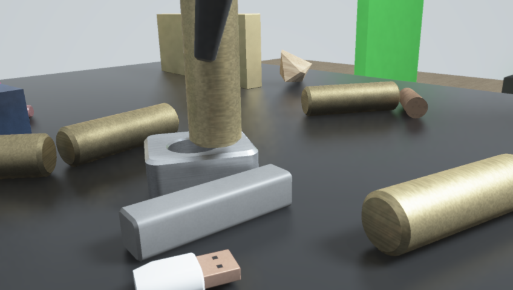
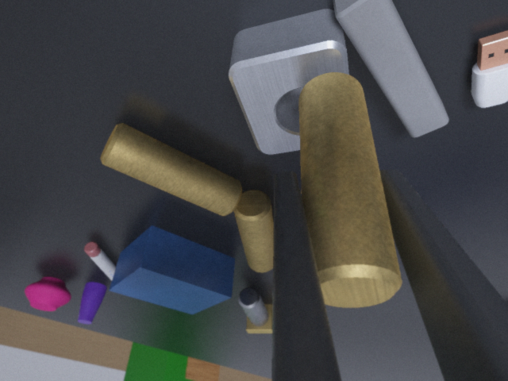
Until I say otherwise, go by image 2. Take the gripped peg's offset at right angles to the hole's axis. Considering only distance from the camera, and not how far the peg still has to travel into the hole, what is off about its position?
It is too close to the camera
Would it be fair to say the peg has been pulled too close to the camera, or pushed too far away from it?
pulled
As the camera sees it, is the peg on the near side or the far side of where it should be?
the near side
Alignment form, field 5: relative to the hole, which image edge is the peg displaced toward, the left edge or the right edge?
Right edge
